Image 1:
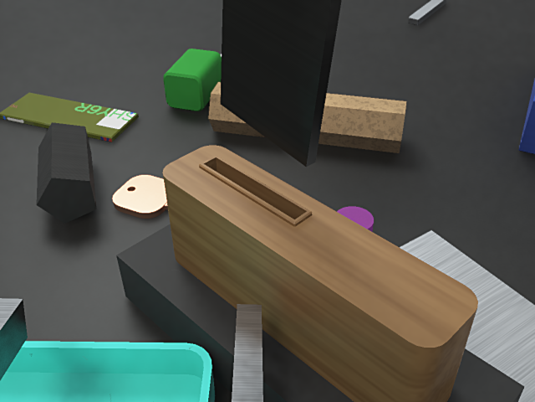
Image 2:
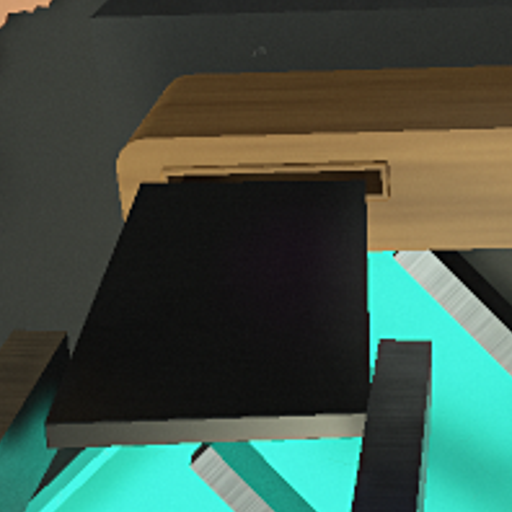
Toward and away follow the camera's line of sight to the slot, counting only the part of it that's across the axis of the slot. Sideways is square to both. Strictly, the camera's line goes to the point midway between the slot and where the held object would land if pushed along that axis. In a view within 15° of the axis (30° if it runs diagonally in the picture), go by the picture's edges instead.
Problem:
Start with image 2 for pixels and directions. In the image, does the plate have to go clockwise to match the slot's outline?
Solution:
No.
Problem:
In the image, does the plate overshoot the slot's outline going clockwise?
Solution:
Yes.
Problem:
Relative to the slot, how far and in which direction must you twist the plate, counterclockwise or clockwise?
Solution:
Twist it 4° counterclockwise.
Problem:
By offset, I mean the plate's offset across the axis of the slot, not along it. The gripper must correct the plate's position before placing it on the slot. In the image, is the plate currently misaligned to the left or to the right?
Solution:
To the left
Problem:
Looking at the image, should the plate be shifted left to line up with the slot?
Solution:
No
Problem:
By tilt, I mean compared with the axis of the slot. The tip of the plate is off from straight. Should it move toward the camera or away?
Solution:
toward
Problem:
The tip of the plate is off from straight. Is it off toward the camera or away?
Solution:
away
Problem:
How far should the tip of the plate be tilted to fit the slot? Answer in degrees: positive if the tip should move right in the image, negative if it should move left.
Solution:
+5°
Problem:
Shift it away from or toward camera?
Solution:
Away
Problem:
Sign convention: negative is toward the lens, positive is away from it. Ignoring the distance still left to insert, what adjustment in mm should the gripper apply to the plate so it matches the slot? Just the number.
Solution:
5.5
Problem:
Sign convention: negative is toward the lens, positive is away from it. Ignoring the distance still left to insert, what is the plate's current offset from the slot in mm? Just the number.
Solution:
-5.5
